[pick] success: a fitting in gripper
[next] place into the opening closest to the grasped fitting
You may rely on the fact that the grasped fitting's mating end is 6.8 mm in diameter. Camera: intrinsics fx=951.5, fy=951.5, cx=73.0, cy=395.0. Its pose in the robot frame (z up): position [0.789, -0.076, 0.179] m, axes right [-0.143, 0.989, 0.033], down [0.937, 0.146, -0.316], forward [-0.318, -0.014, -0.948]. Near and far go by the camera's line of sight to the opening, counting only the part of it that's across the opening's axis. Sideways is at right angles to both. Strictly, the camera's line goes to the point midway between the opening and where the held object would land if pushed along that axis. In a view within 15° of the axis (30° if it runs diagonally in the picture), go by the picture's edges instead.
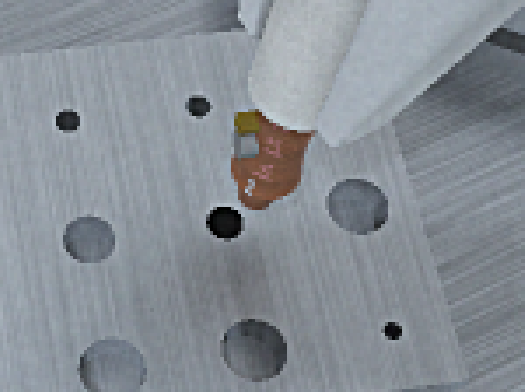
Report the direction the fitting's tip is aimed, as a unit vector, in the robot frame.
[0.04, -0.01, -1.00]

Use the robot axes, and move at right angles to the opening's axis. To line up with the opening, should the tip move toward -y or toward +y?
-y

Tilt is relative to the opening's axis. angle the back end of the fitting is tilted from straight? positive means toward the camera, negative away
-2°

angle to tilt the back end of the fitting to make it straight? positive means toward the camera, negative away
+2°

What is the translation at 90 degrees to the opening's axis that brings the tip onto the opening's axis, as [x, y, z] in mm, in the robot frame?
[-0.1, -3.3, 0.0]

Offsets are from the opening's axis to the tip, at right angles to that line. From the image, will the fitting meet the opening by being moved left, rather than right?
Yes

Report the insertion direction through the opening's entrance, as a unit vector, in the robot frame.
[0.00, 0.00, -1.00]
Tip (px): [255, 194]
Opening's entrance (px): [225, 222]
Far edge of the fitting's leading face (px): [261, 179]
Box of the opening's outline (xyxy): [206, 205, 243, 239]
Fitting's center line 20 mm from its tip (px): [284, 125]
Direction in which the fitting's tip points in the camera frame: [-0.05, 0.35, 0.94]
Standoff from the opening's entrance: 11 mm
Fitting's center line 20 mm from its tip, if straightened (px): [282, 129]
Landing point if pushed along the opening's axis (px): [242, 225]
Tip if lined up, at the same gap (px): [237, 191]
